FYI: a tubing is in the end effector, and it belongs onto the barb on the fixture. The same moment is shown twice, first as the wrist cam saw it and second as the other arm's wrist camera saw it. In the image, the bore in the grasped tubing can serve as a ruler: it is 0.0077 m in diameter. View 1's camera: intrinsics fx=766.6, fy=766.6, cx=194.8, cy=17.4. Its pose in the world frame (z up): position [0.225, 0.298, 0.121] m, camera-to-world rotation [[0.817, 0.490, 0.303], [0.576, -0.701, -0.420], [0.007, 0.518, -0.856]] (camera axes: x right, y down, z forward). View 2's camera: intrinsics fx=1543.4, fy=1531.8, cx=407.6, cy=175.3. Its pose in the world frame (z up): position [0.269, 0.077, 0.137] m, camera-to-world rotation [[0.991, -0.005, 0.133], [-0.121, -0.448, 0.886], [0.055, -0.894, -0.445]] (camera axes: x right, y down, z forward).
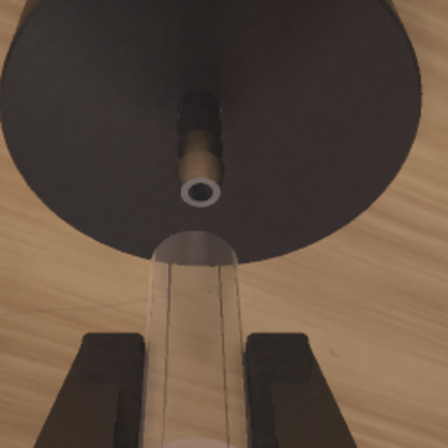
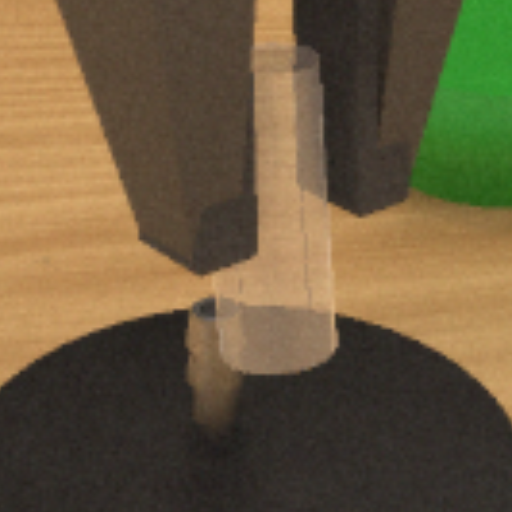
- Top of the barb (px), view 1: (200, 192)
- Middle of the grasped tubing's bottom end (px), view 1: (194, 264)
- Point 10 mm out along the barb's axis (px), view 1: (201, 246)
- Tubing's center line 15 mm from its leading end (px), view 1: (194, 343)
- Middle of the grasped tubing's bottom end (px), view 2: (278, 349)
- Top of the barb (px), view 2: (215, 308)
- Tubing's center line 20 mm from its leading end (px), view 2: (266, 184)
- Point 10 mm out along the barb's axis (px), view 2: (215, 235)
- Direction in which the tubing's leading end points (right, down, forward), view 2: [0.04, 0.94, 0.35]
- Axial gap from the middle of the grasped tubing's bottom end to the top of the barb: 1.5 mm
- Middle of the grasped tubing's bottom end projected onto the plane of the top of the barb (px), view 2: (278, 360)
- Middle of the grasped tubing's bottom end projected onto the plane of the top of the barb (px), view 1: (194, 257)

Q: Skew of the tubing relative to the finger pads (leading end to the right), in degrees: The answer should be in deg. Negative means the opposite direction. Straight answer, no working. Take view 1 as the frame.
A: 0

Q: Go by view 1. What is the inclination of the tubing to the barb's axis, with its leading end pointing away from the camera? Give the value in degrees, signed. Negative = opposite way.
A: 8

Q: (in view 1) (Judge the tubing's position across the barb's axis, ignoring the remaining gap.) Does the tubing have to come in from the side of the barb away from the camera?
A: Yes

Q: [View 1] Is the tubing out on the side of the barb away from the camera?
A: Yes

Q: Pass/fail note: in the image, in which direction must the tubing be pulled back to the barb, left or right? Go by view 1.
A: Right
